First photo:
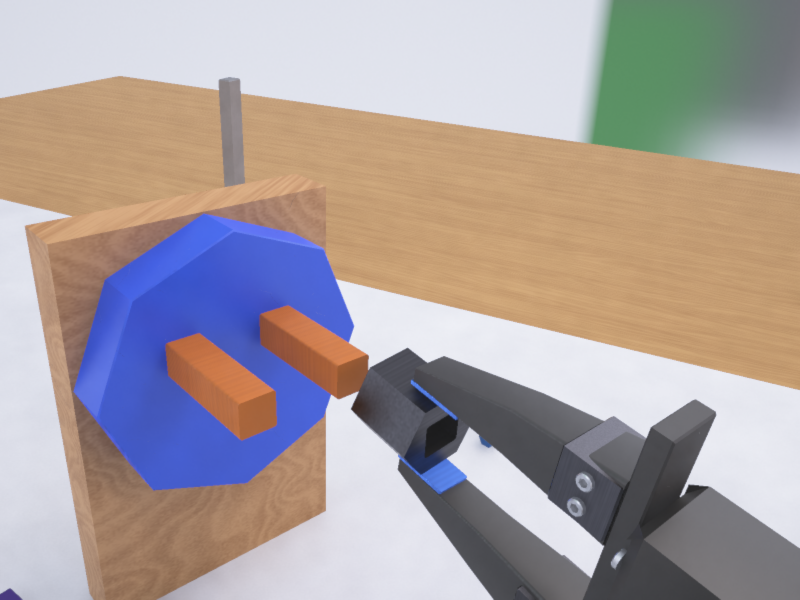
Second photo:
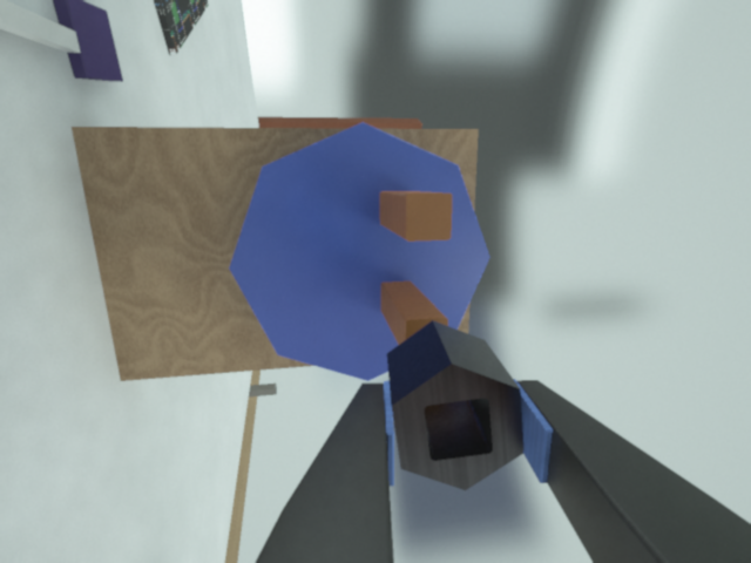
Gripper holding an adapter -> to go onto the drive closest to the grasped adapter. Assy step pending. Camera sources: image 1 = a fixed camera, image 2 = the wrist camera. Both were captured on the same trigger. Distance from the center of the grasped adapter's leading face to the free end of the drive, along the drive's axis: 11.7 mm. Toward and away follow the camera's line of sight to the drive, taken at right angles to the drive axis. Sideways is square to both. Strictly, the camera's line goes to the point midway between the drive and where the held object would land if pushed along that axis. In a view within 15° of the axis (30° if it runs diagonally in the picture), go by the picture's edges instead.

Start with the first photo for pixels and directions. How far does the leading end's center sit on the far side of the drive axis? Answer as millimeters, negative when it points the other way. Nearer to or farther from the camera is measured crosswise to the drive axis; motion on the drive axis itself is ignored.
3.4
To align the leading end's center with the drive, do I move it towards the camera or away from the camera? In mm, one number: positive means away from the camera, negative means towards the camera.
-3.4
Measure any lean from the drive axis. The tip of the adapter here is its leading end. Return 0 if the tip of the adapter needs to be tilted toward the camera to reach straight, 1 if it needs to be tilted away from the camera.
1
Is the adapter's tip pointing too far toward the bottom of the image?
No
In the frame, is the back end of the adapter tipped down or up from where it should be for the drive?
down
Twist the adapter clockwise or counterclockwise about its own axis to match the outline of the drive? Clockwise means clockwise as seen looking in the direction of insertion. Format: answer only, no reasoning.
clockwise
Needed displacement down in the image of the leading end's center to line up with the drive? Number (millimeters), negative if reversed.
3.1
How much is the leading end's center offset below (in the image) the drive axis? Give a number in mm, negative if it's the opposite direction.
-3.1
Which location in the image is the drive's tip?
[353, 377]
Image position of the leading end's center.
[387, 387]
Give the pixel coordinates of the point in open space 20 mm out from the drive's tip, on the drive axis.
[394, 404]
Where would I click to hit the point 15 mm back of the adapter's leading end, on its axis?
[419, 414]
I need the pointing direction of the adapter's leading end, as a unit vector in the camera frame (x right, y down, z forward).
[-0.65, -0.47, 0.60]
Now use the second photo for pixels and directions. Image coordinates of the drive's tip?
[426, 339]
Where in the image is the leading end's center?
[438, 372]
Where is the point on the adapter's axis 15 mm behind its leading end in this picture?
[449, 403]
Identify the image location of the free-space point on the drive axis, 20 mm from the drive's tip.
[449, 370]
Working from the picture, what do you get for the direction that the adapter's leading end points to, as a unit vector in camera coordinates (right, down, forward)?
[-0.01, -0.24, 0.97]
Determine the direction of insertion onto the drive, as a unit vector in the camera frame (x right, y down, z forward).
[-0.15, -0.24, 0.96]
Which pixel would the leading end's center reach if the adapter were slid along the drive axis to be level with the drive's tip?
[426, 353]
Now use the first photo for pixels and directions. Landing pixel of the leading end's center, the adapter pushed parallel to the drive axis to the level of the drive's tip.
[364, 372]
